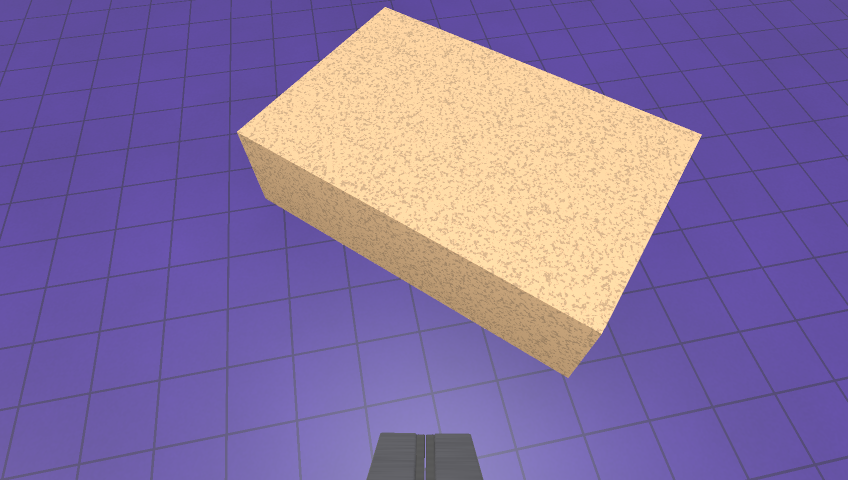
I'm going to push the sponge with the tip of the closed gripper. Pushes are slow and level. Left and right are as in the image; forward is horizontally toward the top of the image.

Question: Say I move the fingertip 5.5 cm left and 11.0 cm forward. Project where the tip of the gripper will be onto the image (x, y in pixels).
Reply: (244, 78)

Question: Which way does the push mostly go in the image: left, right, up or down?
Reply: up

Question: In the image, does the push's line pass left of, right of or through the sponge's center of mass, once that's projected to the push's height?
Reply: Left of it

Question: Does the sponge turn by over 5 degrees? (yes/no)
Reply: yes

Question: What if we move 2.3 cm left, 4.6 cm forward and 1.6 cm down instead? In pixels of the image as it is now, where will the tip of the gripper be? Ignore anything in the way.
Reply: (338, 293)
